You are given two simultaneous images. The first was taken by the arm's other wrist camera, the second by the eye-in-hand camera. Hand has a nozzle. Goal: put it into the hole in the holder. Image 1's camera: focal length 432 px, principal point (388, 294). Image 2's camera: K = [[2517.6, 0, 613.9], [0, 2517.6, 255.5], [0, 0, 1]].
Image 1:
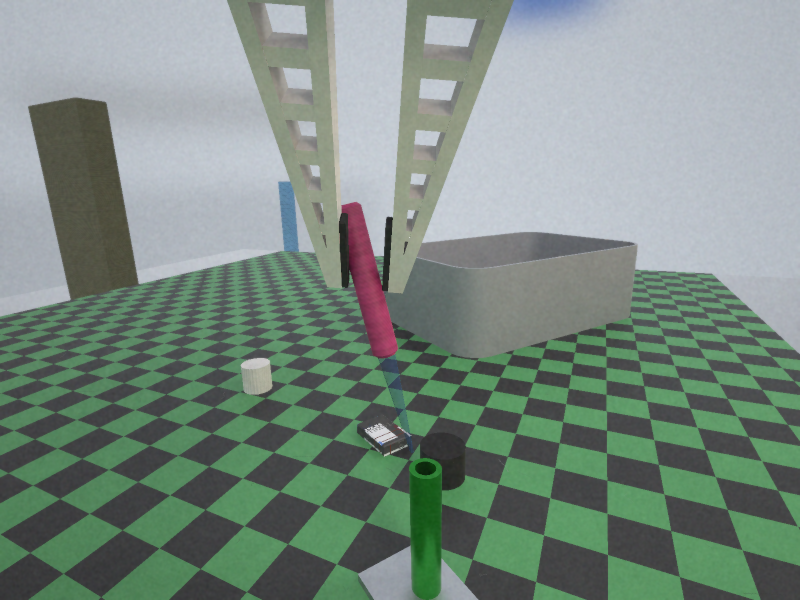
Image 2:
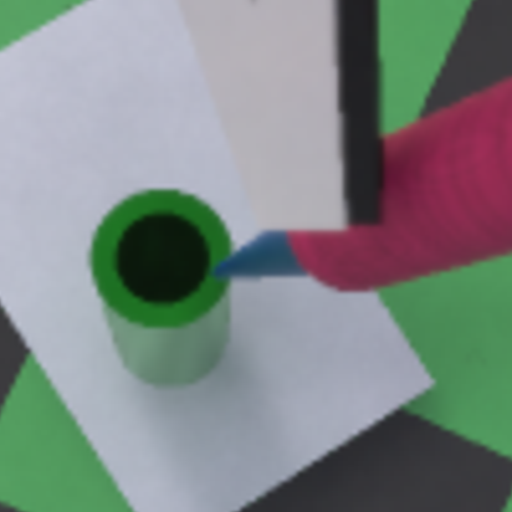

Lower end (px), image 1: (412, 452)
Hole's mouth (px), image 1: (425, 468)
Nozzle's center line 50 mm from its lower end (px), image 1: (369, 292)
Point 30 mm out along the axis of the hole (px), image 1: (424, 375)
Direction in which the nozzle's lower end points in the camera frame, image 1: [0.24, 0.95, 0.19]
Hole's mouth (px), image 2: (162, 258)
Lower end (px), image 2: (219, 272)
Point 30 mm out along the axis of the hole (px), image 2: (153, 183)
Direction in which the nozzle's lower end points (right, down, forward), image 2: [-0.37, 0.09, 0.92]
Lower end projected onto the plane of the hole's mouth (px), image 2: (219, 281)
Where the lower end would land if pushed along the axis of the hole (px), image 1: (412, 465)
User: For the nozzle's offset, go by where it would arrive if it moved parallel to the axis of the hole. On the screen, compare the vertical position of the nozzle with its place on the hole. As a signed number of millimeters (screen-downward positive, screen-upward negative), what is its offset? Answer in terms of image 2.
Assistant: +1.5 mm
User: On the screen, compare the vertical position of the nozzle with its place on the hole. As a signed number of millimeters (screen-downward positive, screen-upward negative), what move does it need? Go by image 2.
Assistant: -1.5 mm
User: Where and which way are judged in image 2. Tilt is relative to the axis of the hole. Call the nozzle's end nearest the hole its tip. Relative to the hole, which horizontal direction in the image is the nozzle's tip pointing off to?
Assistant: Left
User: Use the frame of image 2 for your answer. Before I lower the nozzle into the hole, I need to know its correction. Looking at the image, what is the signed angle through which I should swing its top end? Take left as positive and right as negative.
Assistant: 13°
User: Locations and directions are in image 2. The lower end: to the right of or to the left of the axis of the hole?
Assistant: Right
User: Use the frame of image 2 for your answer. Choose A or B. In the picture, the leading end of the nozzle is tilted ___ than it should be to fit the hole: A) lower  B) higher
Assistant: B
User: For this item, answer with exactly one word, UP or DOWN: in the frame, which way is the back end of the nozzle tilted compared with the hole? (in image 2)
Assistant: DOWN
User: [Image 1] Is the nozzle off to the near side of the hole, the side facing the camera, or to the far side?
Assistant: far
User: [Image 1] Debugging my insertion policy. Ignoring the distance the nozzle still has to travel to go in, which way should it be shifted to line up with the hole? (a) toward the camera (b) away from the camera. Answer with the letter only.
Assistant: a
